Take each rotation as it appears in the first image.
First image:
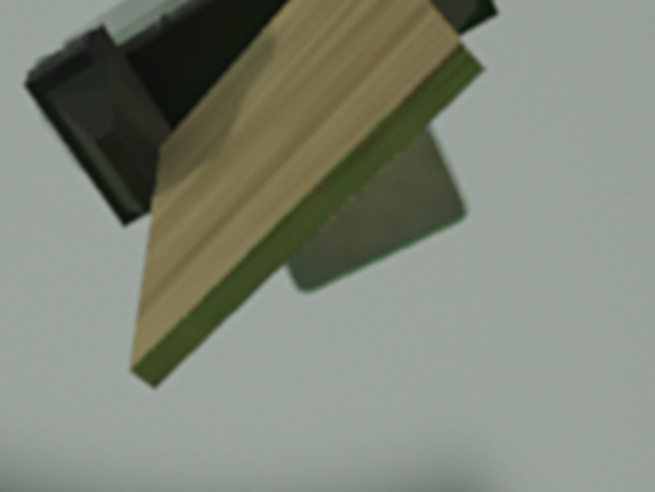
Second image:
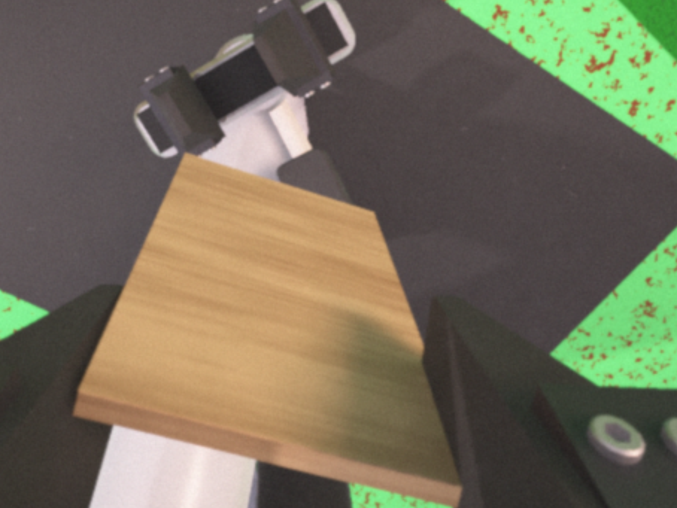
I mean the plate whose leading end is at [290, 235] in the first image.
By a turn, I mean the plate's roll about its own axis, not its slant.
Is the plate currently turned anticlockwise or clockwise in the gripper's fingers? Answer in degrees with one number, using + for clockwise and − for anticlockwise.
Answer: -18
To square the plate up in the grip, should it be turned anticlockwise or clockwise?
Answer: clockwise
